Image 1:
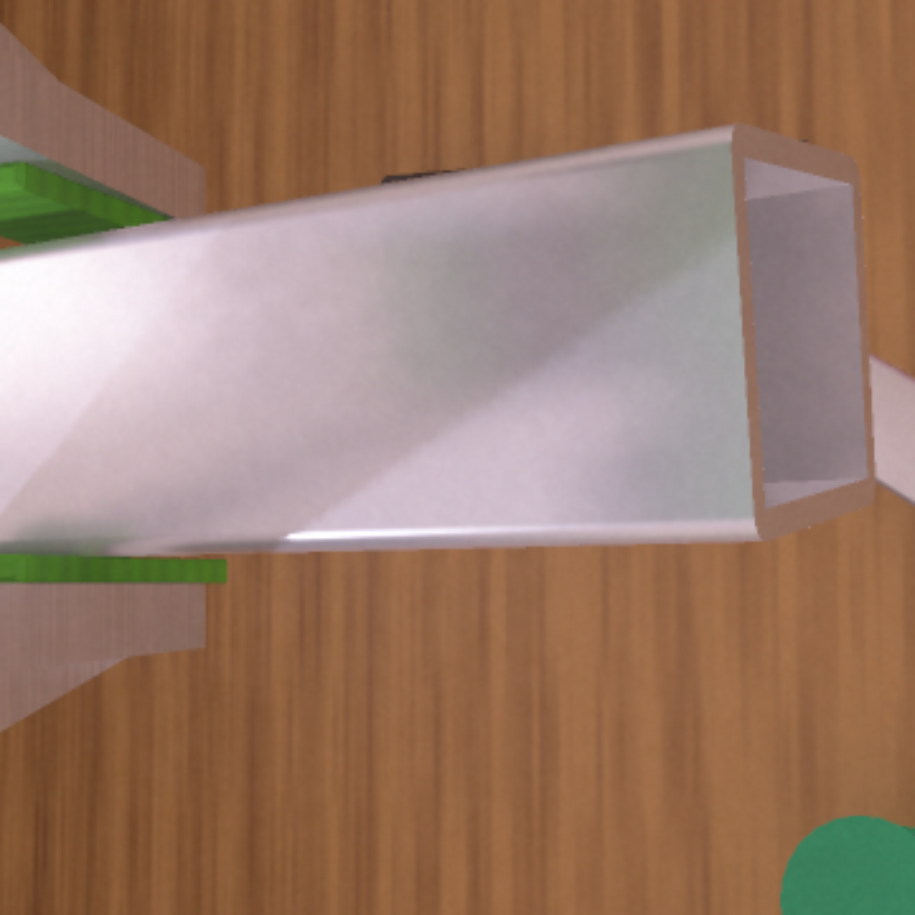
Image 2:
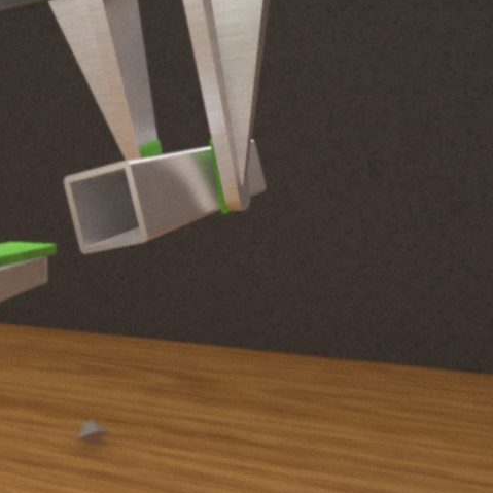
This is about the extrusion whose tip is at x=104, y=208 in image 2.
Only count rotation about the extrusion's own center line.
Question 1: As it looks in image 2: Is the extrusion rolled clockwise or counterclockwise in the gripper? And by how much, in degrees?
counterclockwise, 8°
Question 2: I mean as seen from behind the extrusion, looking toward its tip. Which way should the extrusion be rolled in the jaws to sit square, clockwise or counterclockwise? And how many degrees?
counterclockwise, 8°
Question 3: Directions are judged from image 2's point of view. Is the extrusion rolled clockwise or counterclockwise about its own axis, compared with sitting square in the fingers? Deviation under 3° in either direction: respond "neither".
counterclockwise
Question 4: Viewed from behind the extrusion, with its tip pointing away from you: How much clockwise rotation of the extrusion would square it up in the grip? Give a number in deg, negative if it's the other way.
-8
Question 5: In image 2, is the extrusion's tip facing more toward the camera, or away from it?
toward
